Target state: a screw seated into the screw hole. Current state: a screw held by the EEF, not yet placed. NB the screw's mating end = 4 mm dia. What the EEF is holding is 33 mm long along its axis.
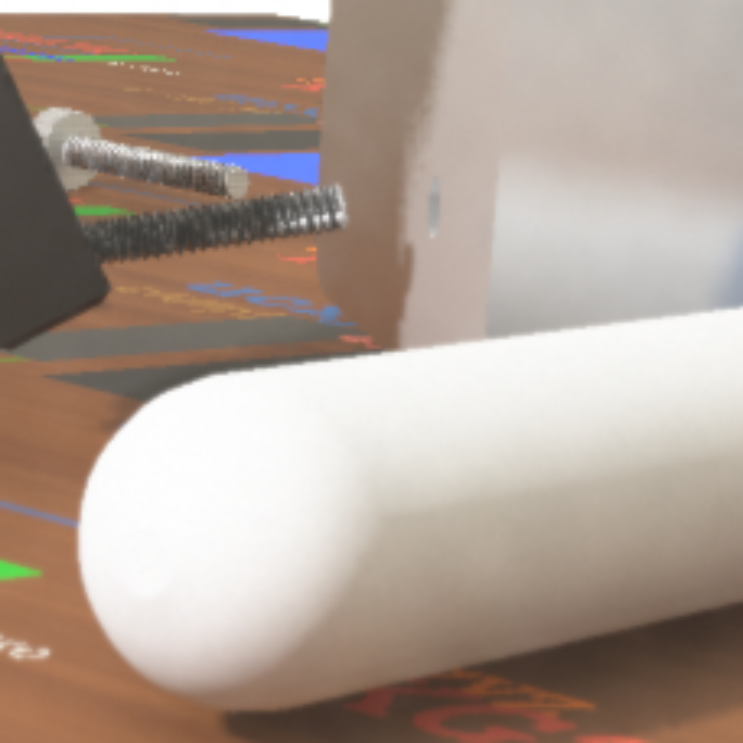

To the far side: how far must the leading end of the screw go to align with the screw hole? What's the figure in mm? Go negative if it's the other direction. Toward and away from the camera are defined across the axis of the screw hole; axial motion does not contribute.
-3.0
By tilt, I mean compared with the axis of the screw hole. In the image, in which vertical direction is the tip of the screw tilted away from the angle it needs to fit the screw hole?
Up
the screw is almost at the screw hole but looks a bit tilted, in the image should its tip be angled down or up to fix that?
its tip should be angled down.
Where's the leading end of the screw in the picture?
(341, 207)
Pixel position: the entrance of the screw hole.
(434, 206)
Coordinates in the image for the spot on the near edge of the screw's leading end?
(345, 207)
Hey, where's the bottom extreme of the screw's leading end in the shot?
(344, 230)
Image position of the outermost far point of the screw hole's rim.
(428, 206)
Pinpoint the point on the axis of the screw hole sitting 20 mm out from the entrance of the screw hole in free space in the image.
(192, 192)
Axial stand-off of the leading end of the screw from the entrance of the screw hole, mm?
7.2 mm
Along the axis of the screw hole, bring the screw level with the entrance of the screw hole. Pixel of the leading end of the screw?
(426, 212)
